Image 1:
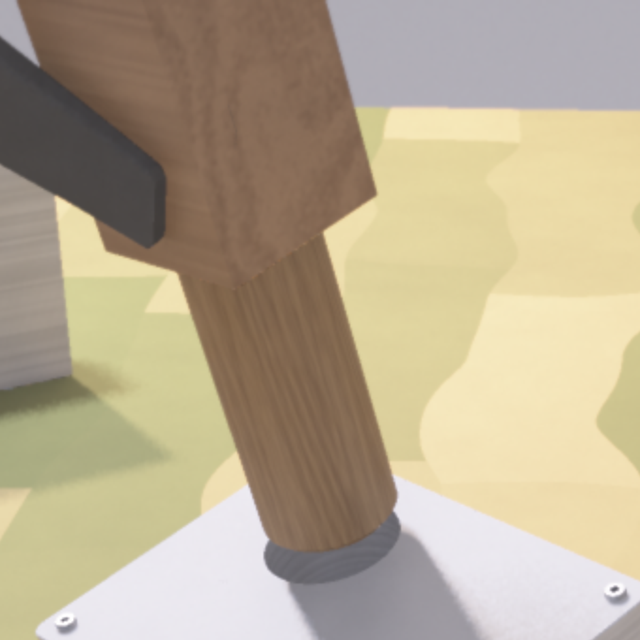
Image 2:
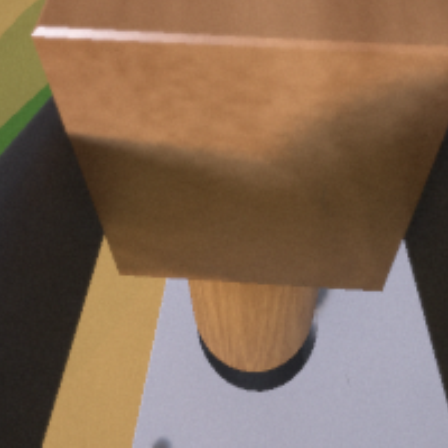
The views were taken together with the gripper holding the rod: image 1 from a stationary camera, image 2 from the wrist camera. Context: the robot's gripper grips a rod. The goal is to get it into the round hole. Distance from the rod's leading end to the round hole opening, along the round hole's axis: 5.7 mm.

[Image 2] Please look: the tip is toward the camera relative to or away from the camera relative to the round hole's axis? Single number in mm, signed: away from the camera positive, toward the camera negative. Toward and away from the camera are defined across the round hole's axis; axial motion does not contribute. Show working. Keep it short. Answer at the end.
Image 2: tip at (253, 299), round hole at (257, 314)
Image 1: tip at (332, 516), round hole at (332, 540)
Let g be the gap along the axis, d the offset away from image 2's camera, and s the offset to the right in image 2
s ≈ -0.9 mm
In image 2 it looks 2.8 mm out along the axis: 0.27 g + 0.96 d + 0.01 s = 2.8
In image 1 it looks 4.5 mm out along the axis: 0.83 g - 0.45 d - 0.32 s = 4.5
Solving: g = 5.8 mm, d = 1.3 mm
So: 1.3
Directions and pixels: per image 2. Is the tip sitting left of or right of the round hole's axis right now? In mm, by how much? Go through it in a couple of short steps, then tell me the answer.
Tip at (253, 299), round hole at (257, 314)
Gap along the axis ≈ 5.7 mm
Pushed straight in, it lands at (253, 307)
Its miss has a component of 3.7 px left
Scale that way ≈ 4.34 px/mm
Offset = 3.7 / 4.34 = 0.9 mm
So: Left, 0.9 mm
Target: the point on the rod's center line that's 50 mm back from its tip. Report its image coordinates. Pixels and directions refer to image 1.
(264, 296)
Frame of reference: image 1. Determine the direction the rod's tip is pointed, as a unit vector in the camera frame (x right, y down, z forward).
[0.19, 0.79, 0.58]
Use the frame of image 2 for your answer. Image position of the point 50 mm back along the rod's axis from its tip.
(255, 199)
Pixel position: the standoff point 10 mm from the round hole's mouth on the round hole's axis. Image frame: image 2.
(257, 299)
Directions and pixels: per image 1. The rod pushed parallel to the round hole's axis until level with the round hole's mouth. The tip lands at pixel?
(339, 539)
